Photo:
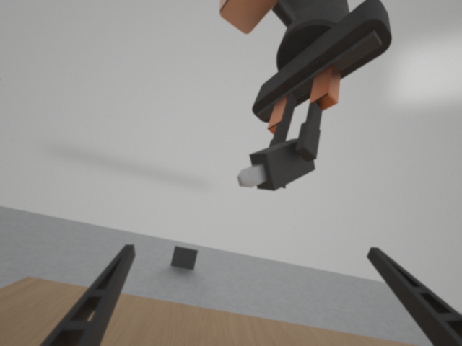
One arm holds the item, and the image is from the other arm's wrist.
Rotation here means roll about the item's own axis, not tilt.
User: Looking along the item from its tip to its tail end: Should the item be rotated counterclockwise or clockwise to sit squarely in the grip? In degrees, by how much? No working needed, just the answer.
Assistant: counterclockwise, 15°
